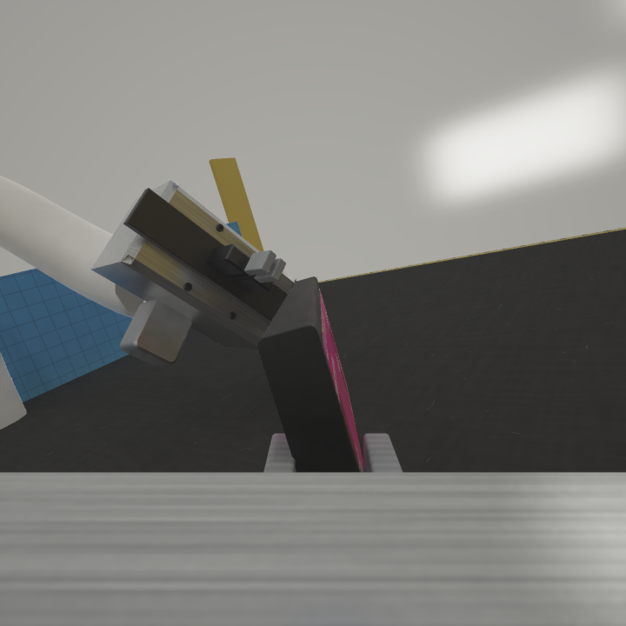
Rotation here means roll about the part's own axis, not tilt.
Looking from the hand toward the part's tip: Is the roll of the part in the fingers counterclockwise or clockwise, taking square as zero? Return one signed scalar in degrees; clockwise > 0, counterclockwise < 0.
-15.8
